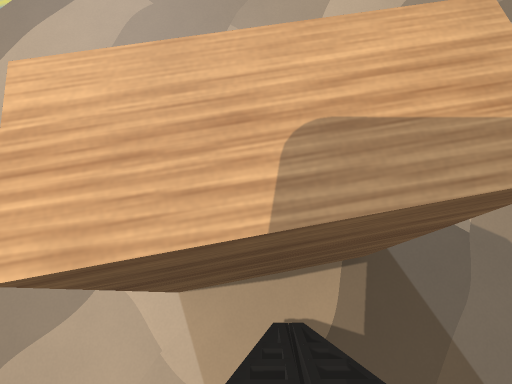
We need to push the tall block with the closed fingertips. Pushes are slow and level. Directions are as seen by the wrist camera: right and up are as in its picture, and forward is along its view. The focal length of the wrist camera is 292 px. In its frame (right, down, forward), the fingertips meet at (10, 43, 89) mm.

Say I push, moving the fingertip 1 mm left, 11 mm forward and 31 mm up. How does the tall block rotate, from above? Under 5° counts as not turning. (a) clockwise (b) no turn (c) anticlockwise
c
